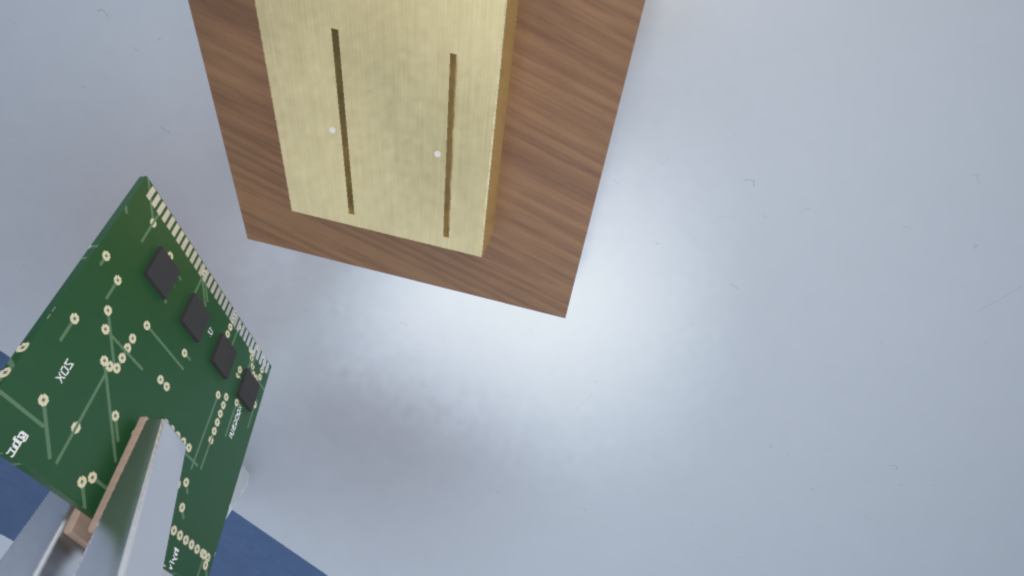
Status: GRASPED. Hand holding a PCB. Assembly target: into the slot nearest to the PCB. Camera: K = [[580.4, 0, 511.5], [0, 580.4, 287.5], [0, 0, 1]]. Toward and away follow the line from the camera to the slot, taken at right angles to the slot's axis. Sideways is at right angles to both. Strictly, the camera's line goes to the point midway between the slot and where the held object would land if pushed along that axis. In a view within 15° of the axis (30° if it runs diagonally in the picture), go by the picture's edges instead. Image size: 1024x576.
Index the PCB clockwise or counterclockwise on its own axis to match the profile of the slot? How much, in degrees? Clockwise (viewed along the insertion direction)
clockwise, 13°

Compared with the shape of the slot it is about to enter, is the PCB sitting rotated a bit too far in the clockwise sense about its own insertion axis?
No

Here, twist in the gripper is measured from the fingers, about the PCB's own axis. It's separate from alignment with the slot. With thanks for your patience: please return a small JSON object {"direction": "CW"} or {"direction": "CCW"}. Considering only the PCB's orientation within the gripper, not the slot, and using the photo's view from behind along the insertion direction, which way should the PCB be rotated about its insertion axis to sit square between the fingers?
{"direction": "CW"}

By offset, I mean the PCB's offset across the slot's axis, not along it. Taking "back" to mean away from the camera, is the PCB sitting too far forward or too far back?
too far back

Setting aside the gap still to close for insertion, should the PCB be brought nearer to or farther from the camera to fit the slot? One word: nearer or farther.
nearer

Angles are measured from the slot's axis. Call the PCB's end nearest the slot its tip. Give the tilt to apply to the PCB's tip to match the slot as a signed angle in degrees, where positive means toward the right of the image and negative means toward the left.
+14°

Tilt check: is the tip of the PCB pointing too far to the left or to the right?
left

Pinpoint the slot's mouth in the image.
x=344, y=132

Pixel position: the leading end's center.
x=216, y=285

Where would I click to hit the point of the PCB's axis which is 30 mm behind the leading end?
x=172, y=384

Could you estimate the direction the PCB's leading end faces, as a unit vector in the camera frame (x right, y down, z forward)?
[-0.06, -0.70, 0.71]

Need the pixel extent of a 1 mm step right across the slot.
3.3

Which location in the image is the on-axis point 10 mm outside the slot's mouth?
x=329, y=146

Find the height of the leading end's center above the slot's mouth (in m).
0.0696 m

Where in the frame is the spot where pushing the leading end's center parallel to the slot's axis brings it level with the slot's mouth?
x=342, y=153

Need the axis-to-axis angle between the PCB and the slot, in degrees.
17°
